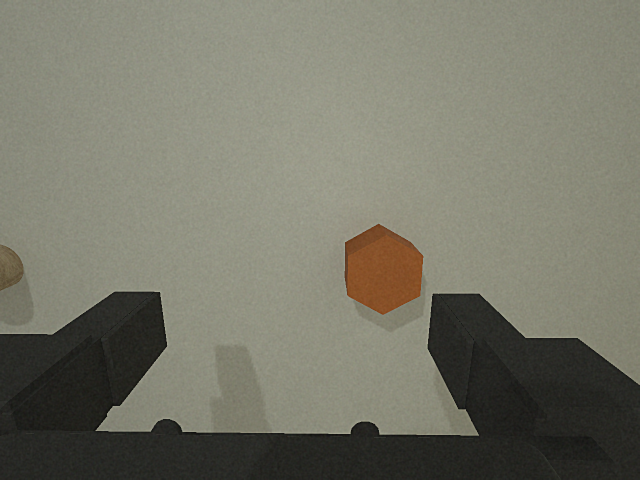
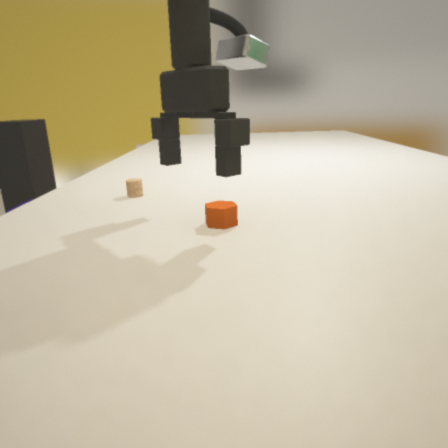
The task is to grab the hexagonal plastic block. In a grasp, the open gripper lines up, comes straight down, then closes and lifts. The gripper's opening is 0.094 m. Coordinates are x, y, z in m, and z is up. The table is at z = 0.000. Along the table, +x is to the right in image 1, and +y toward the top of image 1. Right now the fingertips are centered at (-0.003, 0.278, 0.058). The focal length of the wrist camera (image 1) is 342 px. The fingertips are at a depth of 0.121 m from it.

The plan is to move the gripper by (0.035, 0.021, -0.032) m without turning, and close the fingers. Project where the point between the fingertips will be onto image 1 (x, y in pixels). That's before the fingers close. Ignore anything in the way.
(383, 240)

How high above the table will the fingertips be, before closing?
0.026 m

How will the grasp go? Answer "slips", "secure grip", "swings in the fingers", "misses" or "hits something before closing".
misses
